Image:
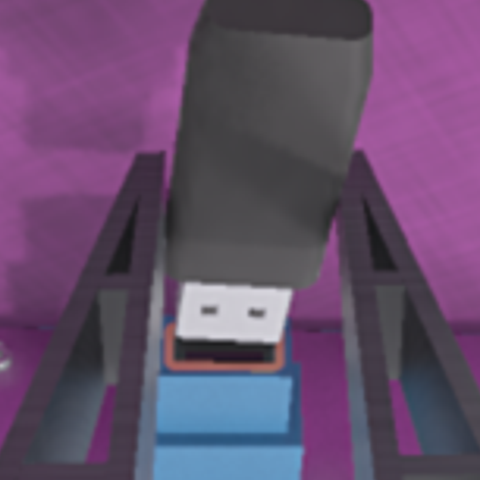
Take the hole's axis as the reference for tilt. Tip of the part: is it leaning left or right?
Left.
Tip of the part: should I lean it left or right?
Right.
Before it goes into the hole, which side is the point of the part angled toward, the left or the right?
It's angled toward the left.
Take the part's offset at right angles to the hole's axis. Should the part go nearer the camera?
No
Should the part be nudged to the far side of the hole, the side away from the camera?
Yes
